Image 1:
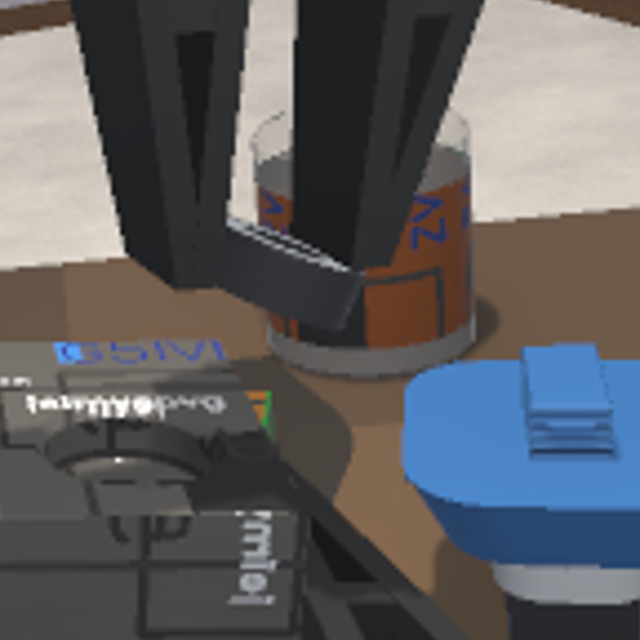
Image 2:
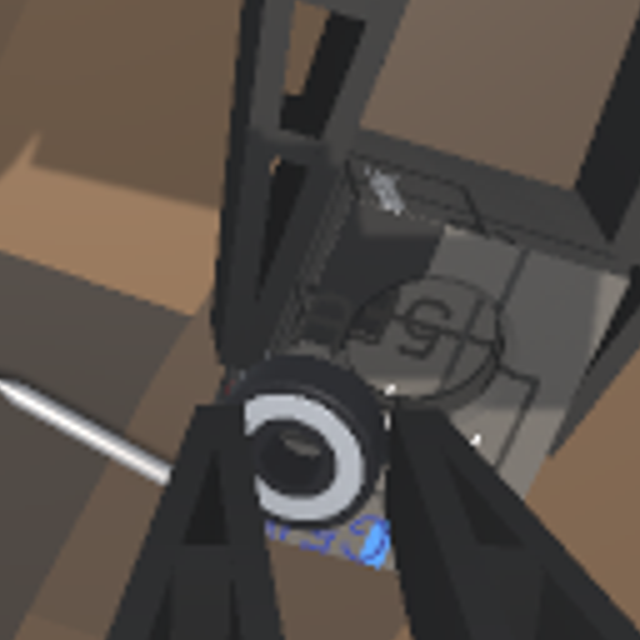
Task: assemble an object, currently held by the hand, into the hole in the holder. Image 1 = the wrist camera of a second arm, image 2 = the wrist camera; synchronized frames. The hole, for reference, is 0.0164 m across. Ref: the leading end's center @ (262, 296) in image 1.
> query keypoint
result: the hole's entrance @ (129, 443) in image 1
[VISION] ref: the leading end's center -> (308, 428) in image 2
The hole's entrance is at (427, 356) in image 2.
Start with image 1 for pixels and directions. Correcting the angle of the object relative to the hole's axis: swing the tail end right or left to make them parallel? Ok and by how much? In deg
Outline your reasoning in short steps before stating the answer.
Leading end at (262, 296)
10 mm back along its center line: (302, 200)
If it were straight, that would be at (269, 197)
The difference has a component of 34.4 px right
At about 10.72 px/mm, that's 34.4 / 10.72 = 3.2 mm
Its tail end leans asin(3.2 / 10) = 19° that way, so its leading end points left
Answer: 19° left
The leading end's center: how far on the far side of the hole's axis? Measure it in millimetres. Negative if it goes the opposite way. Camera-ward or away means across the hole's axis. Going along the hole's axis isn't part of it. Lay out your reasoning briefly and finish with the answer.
Image 1: leading end at (262, 296), hole at (129, 443)
Image 2: leading end at (308, 428), hole at (427, 356)
Let g be the gap along the axis, d the offset away from image 1's camera, and s the offset to the right in image 1
s ≈ 12.0 mm
In image 1 it looks 14.8 mm out along the axis: 0.9 g + 0.43 d - 0.02 s = 14.8
In image 2 it looks -13.0 mm across the axis (right is positive): -0.76 d - 0.65 s = -13.0
Solving: g = 13.4 mm, d = 6.8 mm
Answer: +6.8
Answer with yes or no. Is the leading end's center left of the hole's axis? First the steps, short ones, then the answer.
Leading end at (262, 296), hole at (129, 443)
Gap along the axis ≈ 13.4 mm
Pushed straight in, it lands at (254, 422)
Its miss has a component of 123.9 px right
Scale that way ≈ 10.36 px/mm
Offset = 123.9 / 10.36 = 12.0 mm
Answer: No
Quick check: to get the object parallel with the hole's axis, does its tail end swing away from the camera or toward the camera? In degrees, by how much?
12° toward
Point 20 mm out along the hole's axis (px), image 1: (137, 247)
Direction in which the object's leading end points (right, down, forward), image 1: [-0.35, 0.93, 0.15]
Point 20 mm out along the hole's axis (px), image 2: (464, 464)
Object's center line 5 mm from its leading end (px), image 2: (293, 455)
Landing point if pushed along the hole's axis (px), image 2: (293, 358)
